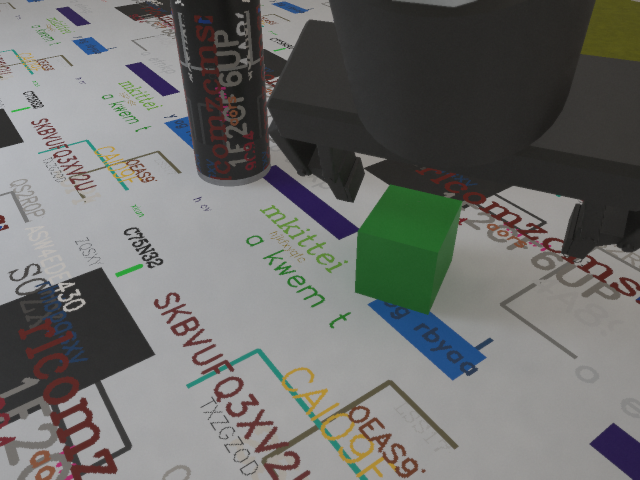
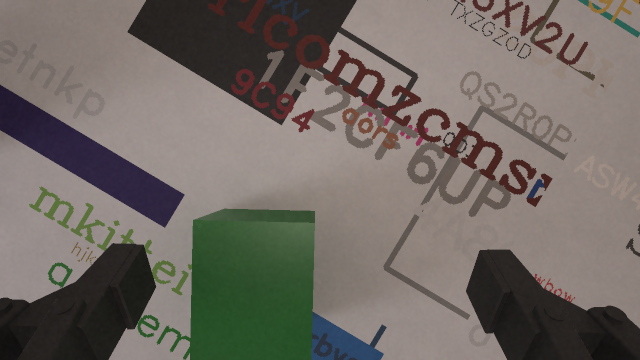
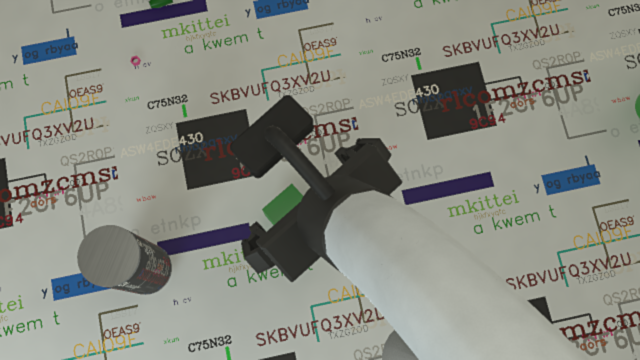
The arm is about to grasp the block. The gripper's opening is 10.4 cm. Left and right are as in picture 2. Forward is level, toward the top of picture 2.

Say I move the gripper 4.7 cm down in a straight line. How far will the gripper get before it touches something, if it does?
About 3.9 cm
